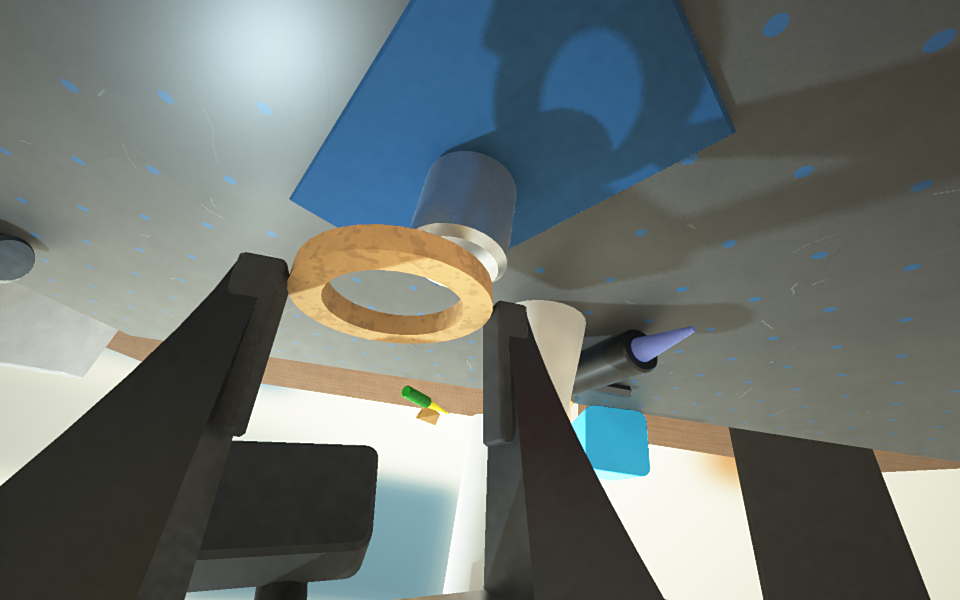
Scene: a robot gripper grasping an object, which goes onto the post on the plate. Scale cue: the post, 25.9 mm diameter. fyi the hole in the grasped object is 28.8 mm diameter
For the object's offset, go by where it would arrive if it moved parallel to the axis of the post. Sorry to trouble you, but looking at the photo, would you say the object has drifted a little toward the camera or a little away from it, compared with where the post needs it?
toward

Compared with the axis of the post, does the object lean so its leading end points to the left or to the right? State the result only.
Left

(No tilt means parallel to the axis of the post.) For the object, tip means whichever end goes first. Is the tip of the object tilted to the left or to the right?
The tip is tilted to the left.
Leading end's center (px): (398, 286)
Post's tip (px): (454, 265)
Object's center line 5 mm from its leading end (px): (395, 306)
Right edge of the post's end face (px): (495, 277)
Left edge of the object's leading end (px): (296, 272)
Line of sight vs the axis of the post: 55.7°
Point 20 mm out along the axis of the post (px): (437, 339)
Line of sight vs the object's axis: 60.1°
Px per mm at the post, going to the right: 4.1
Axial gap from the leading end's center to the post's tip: 12 mm
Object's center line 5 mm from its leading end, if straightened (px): (392, 306)
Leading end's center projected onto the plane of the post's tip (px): (411, 244)
